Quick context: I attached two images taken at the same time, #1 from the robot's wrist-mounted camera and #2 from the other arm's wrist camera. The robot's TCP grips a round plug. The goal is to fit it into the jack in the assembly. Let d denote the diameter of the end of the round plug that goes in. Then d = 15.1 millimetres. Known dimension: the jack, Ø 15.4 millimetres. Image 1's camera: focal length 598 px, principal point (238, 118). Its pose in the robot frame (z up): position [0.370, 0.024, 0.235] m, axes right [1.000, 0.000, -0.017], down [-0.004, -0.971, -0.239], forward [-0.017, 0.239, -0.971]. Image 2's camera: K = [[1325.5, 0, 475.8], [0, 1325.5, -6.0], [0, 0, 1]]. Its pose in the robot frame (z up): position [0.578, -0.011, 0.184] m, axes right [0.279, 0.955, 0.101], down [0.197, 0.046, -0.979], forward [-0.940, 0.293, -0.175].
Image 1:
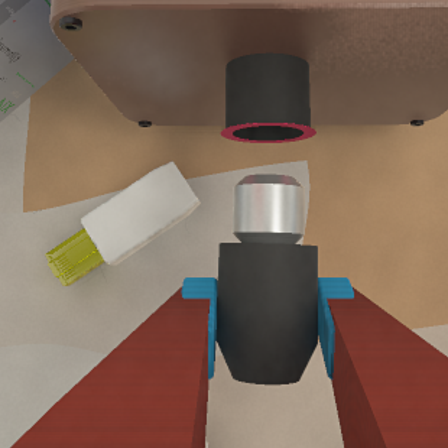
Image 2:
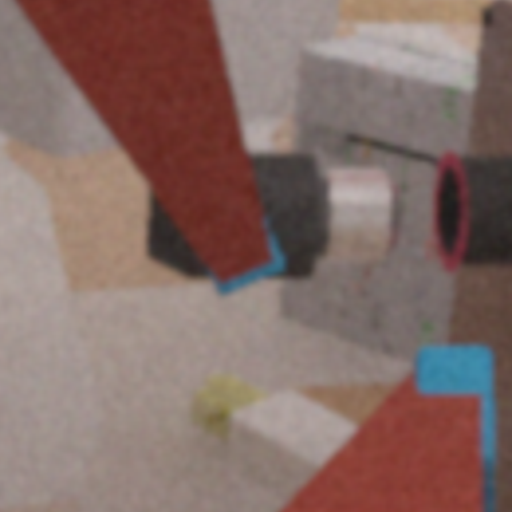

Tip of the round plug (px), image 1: (269, 177)
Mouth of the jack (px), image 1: (268, 133)
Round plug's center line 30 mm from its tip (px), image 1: (266, 326)
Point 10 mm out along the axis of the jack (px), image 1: (268, 179)
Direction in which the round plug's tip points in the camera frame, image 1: [0.03, -0.97, 0.24]
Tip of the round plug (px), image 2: (394, 216)
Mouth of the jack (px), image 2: (449, 210)
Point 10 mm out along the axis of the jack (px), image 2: (391, 210)
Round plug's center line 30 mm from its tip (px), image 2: (210, 215)
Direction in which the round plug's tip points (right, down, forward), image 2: [0.96, 0.05, 0.27]
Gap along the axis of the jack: 9.4 mm
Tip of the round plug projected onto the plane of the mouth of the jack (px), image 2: (449, 215)
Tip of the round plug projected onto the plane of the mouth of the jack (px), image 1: (268, 134)

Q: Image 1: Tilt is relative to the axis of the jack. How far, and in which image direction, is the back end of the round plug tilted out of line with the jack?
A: 2° to the left

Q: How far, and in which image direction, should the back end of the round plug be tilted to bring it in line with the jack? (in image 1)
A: 2° to the right

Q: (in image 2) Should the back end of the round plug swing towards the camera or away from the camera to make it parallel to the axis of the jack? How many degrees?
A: Towards, 2 degrees

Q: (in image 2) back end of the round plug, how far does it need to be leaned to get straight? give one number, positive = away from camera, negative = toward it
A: -2°
